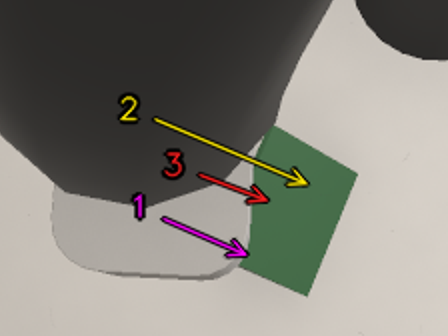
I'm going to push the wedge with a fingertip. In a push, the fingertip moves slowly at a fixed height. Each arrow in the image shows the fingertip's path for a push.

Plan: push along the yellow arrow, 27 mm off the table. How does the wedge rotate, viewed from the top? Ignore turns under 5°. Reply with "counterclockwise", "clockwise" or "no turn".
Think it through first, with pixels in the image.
The push goes from (155, 119) to (305, 183).
In the image, it goes mostly right.
The center of mass is at (275, 207). Projected to the push's height, it's at (276, 203).
The push's line passes above the center of mass.
Pushing right, above the center of mass, turns it clockwise.
Answer: clockwise
